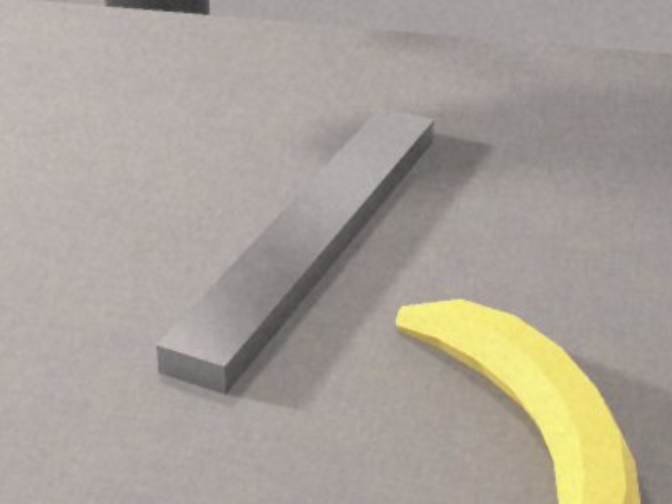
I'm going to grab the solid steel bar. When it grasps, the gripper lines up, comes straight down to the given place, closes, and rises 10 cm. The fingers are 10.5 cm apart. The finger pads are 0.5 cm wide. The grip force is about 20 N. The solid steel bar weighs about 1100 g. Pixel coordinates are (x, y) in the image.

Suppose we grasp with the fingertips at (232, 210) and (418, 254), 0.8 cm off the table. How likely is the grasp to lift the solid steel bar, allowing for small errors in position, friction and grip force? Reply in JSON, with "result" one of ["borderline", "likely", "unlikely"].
{"result": "likely"}
